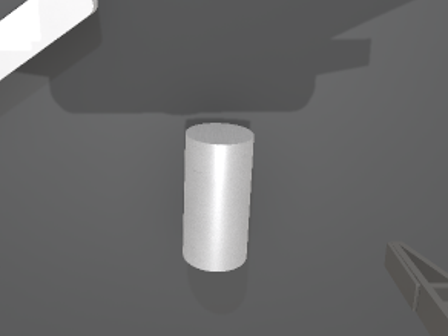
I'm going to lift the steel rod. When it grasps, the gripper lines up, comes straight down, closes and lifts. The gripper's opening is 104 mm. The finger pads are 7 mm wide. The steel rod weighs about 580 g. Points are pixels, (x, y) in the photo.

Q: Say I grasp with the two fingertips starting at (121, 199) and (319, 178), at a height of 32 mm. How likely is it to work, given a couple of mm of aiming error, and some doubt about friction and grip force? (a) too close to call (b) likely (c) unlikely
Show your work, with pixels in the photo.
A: Way in: clear.
The fingers overlap it by 5 mm from their tips.
They meet a corner or a slope.
That's too steep for friction to hold.
Answer: c
